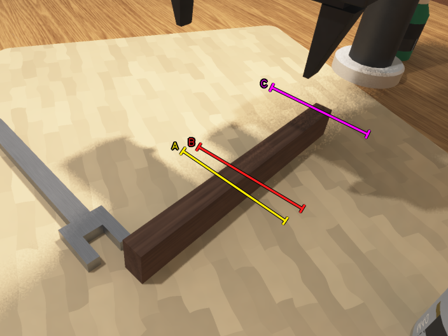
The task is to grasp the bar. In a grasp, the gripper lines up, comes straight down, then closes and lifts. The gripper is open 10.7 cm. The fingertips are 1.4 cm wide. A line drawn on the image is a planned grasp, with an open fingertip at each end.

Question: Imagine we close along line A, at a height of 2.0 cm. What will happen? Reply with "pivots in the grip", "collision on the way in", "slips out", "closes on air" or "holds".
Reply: holds
